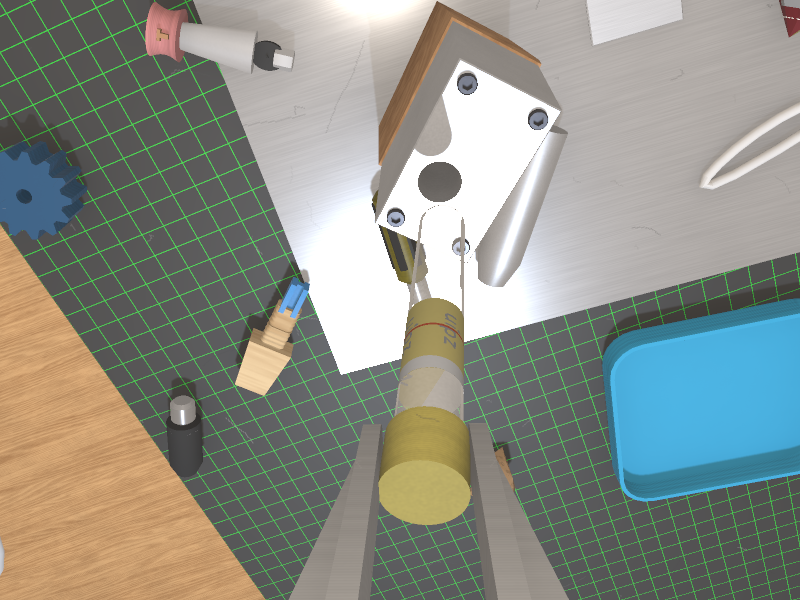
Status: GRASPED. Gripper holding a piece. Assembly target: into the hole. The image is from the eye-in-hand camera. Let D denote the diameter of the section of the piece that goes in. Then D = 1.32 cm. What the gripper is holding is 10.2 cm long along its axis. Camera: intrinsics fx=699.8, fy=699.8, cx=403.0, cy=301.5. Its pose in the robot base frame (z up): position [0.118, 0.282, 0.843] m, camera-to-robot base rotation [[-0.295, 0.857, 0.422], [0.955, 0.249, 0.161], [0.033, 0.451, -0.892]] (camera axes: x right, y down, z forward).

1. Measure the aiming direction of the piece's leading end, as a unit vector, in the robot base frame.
[-0.13, 0.07, -0.99]

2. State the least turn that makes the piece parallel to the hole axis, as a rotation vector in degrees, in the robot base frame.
[-3, -1, 0]

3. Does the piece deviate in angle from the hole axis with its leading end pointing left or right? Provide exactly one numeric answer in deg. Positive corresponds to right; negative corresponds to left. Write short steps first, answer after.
Leading end at (442, 224)
50 mm back along its center line: (435, 321)
If it were straight, that would be at (447, 321)
The difference has a component of 12.2 px left
At about 4.32 px/mm, that's 12.2 / 4.32 = 2.8 mm
Its tail end leans asin(2.8 / 50) = 3° that way, so its leading end points right
Answer: 3

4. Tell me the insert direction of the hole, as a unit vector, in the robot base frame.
[-0.12, 0.02, -0.99]

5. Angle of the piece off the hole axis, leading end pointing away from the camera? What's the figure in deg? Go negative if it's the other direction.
0

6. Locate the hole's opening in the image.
(439, 182)

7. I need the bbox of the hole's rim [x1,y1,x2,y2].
[417, 161, 461, 202]

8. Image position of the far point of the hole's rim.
(440, 202)

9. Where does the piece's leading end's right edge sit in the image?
(462, 223)

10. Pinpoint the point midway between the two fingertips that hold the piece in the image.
(425, 438)

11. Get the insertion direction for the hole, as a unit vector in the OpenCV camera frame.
[0.02, -0.55, 0.84]

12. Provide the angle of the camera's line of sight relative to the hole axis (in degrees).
23°

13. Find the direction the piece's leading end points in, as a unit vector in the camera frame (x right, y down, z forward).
[0.08, -0.54, 0.84]

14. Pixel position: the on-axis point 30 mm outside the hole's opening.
(442, 223)

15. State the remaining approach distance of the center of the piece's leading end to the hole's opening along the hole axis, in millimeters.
29.7 mm

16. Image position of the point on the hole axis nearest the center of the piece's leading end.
(442, 223)

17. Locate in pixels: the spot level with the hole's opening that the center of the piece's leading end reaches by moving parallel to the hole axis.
(439, 183)
